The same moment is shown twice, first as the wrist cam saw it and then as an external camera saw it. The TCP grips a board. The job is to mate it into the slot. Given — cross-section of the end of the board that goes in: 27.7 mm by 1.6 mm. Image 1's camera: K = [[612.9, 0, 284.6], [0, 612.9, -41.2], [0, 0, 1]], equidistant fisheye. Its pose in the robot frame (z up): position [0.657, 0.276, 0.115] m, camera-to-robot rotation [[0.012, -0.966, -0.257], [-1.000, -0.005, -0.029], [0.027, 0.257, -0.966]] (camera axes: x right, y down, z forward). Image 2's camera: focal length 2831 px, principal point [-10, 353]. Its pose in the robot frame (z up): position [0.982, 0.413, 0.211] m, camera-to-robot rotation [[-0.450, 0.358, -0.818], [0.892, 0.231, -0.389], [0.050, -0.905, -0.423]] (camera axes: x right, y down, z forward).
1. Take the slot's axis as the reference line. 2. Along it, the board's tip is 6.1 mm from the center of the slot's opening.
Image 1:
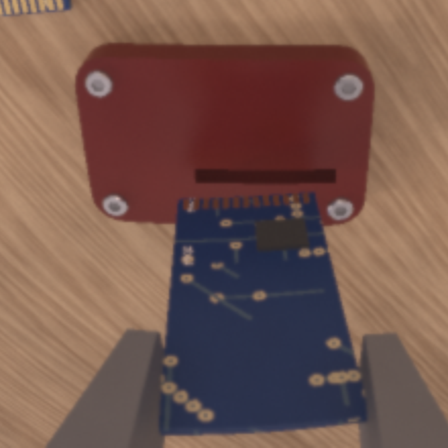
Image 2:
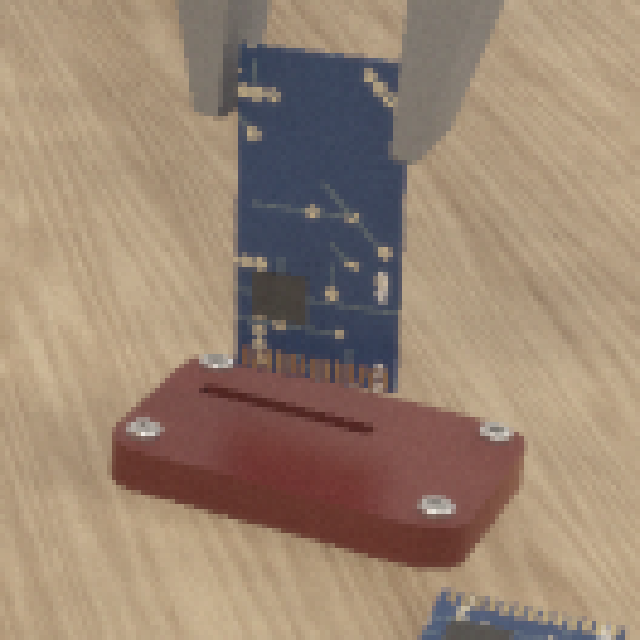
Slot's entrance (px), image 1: [265, 176]
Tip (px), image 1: [246, 198]
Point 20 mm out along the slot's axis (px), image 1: [265, 238]
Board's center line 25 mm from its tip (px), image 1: [252, 281]
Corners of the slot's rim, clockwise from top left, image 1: [194, 168], [336, 169], [335, 183], [195, 182]
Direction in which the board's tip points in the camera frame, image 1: [-0.09, -0.23, 0.97]
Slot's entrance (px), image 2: [286, 408]
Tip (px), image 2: [315, 378]
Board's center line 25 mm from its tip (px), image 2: [318, 237]
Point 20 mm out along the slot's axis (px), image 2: [298, 298]
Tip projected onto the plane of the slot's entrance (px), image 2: [311, 411]
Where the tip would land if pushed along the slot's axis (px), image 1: [247, 181]
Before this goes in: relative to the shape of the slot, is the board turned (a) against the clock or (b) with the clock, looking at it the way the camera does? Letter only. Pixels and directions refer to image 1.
a
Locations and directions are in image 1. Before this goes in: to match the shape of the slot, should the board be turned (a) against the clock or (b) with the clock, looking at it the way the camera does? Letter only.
b
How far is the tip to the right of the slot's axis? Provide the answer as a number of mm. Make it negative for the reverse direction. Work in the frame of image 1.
-3.8
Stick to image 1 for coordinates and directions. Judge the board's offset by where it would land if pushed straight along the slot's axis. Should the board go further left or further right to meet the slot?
right
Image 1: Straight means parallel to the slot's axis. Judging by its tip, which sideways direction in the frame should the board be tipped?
Right
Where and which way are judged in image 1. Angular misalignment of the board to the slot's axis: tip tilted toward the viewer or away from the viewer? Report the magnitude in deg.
2 degrees away
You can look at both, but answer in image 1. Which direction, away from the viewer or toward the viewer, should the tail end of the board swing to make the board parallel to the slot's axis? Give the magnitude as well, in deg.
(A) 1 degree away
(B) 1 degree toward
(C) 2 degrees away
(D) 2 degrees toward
C
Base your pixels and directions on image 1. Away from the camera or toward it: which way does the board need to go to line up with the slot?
toward
